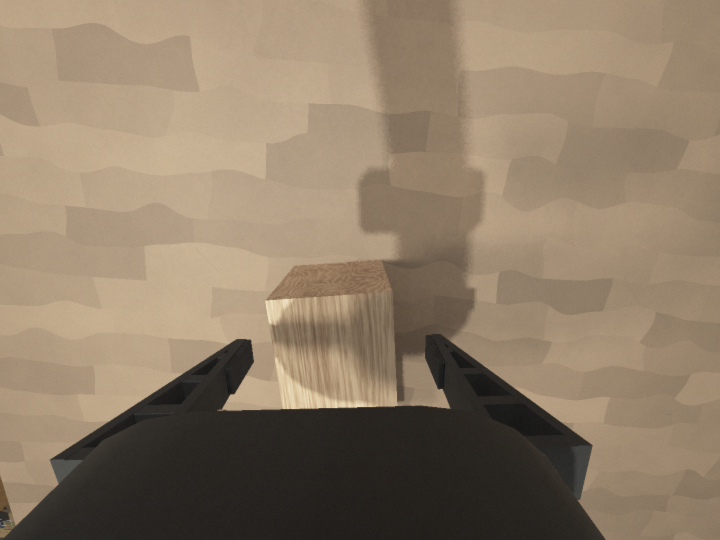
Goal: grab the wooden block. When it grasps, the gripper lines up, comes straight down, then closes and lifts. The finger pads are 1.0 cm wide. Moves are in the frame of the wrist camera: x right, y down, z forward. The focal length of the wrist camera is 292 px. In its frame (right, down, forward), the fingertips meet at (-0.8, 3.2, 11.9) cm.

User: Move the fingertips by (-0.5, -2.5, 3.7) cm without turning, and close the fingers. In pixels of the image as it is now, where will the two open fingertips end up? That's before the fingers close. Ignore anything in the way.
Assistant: (268, 283) and (399, 280)

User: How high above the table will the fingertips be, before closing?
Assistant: 3.7 cm

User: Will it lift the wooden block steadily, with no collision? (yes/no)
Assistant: yes
